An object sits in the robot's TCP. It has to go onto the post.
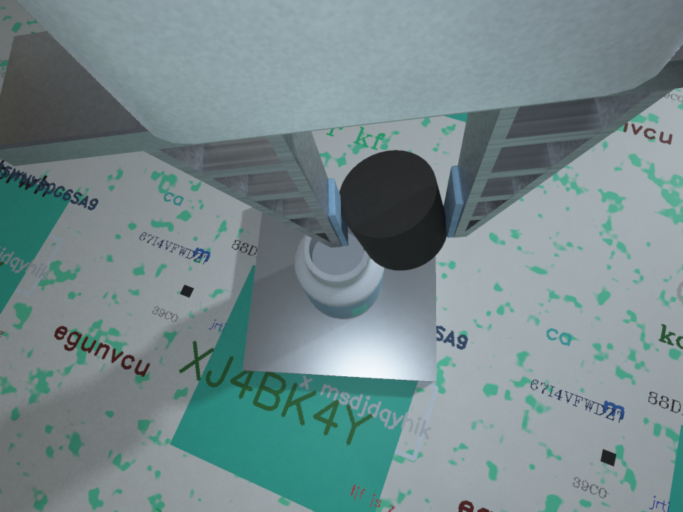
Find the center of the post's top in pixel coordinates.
(336, 248)

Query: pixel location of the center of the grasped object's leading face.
(403, 230)

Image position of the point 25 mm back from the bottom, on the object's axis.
(386, 193)

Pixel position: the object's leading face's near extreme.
(403, 270)

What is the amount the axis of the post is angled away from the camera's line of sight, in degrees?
18.8°

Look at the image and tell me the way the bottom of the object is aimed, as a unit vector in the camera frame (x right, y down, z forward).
[0.34, 0.39, 0.86]

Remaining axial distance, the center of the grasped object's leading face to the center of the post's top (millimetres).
7 mm

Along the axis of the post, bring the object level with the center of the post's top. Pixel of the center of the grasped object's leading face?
(402, 238)

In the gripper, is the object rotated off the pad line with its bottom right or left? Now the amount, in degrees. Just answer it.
Right, 10.9°

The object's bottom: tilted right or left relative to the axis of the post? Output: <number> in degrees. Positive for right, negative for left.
16.6

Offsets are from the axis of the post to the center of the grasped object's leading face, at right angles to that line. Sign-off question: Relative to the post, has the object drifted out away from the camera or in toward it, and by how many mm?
Out away from the camera, 4 mm

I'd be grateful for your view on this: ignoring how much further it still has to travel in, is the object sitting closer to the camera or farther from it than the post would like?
farther

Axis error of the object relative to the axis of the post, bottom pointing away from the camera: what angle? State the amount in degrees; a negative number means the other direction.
-6.6

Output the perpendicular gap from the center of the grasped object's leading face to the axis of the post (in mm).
24 mm
